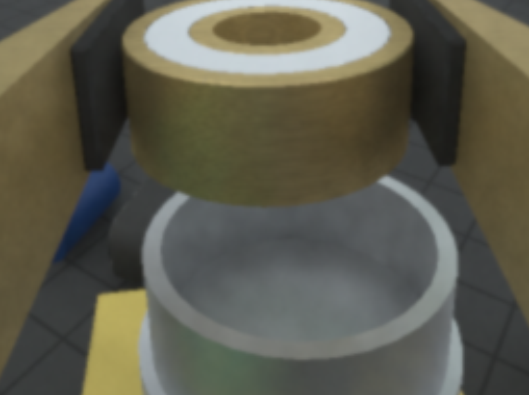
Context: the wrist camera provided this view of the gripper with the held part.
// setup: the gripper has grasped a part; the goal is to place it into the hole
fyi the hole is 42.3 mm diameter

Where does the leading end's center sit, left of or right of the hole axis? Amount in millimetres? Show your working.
Leading end at (268, 128), hole at (297, 235)
Gap along the axis ≈ 16.4 mm
Pushed straight in, it lands at (270, 219)
Its miss has a component of 26.5 px left
Scale that way ≈ 6.3 px/mm
Offset = 26.5 / 6.3 = 4.2 mm
So: 4.2 mm left
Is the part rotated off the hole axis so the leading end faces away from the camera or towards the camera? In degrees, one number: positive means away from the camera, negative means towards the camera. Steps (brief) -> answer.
If it were straight, the part would be seen about 63° from end-on
It's seen about 63° from end-on
Its rear end leans 63 - 63 = 0°
So: 0
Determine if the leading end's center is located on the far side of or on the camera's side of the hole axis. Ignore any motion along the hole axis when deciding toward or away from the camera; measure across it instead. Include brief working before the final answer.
Leading end at (268, 128), hole at (297, 235)
Gap along the axis ≈ 16.4 mm
Pushed straight in, it lands at (270, 219)
Its miss has a component of 15.9 px away from the camera
Scale that way ≈ 3.85 px/mm
Offset = 15.9 / 3.85 = 4.1 mm
So: Far side
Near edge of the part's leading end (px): (266, 207)
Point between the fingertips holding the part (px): (266, 22)
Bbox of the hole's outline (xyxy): [161, 165, 438, 341]
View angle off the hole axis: 54 deg
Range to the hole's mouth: 10.3 cm
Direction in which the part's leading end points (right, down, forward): [0.02, 0.95, 0.32]
